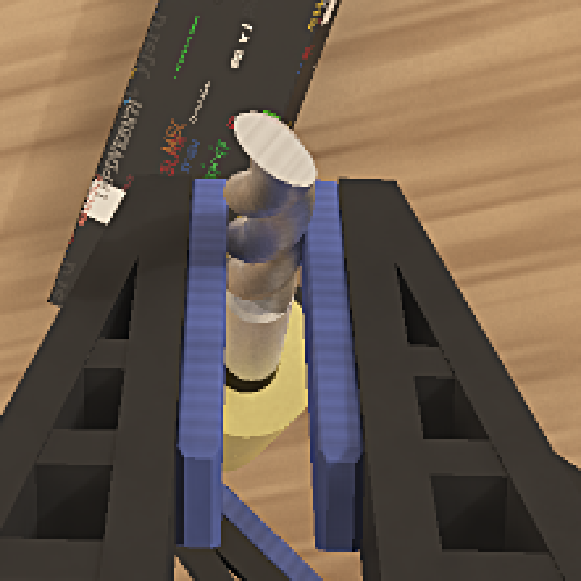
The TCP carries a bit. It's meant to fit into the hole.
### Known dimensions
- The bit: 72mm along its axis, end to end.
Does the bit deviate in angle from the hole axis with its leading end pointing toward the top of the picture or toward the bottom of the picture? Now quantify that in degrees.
0°
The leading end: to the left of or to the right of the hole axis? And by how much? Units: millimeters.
right, 0.1 mm
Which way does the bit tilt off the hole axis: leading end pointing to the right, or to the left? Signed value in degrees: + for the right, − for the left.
4
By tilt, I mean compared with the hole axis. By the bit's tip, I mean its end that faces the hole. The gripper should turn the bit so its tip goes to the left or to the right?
So the tip goes to the left.
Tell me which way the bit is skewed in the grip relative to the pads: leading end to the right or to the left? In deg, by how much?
0°
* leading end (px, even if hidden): (251,349)
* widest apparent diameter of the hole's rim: 71 px
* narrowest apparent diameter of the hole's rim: 67 px
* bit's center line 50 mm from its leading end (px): (264,236)
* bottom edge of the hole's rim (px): (246,393)
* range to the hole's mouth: 17.2 cm
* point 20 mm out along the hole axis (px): (267,324)
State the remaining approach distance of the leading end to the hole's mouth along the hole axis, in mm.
Can't tell exactly when looking along the axis: probably 0 to 15 mm. A side view would help.
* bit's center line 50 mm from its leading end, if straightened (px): (319,239)
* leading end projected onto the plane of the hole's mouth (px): (246,357)
